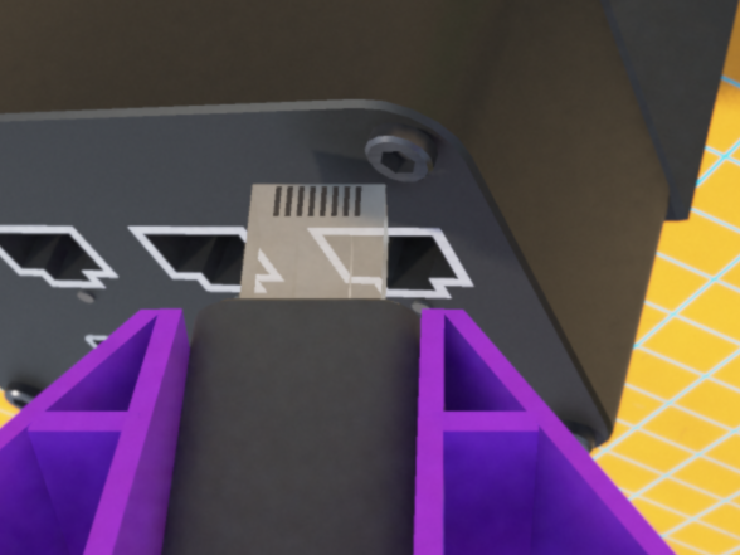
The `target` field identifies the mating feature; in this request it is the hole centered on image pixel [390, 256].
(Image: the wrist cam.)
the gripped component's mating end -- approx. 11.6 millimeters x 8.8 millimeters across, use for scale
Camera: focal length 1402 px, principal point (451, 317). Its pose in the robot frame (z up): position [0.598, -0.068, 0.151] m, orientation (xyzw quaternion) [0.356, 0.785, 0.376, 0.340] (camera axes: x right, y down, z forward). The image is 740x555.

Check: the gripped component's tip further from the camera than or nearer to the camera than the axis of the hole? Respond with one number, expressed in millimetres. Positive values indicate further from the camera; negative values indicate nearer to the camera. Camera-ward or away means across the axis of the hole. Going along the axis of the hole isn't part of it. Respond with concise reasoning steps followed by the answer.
Tip at (322, 207), hole at (390, 256)
Gap along the axis ≈ 3.9 mm
Pushed straight in, it lands at (335, 173)
Its miss has a component of 58.3 px nearer to the camera
Scale that way ≈ 5.61 px/mm
Offset = 58.3 / 5.61 = 10.4 mm
Answer: -10.4

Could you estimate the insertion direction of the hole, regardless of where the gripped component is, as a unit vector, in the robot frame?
[0.00, 0.00, -1.00]

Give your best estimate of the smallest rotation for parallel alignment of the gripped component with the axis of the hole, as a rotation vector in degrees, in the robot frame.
[9, 14, 0]

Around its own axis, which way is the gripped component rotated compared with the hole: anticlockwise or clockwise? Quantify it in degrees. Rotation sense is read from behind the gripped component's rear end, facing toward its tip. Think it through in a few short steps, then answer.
Across its tip, its midline runs from (257, 207) to (387, 207)
Matched to the hole, that would run from (263, 222) to (382, 192)
So it's rolled about 20° clockwise
Answer: Clockwise, 20 degrees

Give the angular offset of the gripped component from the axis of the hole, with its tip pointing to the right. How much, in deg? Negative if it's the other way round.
-13

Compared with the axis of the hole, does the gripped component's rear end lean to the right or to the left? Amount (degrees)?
Right, 13 degrees

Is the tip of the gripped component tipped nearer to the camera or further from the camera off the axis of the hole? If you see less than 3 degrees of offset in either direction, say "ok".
Further

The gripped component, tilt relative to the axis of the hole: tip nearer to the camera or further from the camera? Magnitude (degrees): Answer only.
Further, 11 degrees

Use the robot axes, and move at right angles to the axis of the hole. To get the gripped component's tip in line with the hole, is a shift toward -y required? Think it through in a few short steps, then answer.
Move to the right ≈ 7.6 mm, along [-0.31, 0.95, 0.00]
Move further from the camera ≈ 10.4 mm, along [0.95, 0.31, 0.00]
y: 7.6 × 0.95 + 10.4 × 0.31 = 10.4 mm
Answer: No

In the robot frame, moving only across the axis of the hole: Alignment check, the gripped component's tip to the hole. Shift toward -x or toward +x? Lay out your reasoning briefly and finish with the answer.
Move to the right ≈ 7.6 mm, along [-0.31, 0.95, 0.00]
Move further from the camera ≈ 10.4 mm, along [0.95, 0.31, 0.00]
x: 7.6 × -0.31 + 10.4 × 0.95 = 7.5 mm
Answer: +x

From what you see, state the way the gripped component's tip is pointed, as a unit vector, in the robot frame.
[0.25, -0.16, -0.96]

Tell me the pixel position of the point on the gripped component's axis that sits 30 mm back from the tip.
(299, 500)

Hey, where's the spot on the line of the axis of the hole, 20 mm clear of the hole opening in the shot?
(327, 435)

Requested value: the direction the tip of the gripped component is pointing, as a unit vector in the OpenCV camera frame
[0.00, -0.79, 0.61]

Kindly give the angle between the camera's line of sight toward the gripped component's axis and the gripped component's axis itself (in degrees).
48 degrees
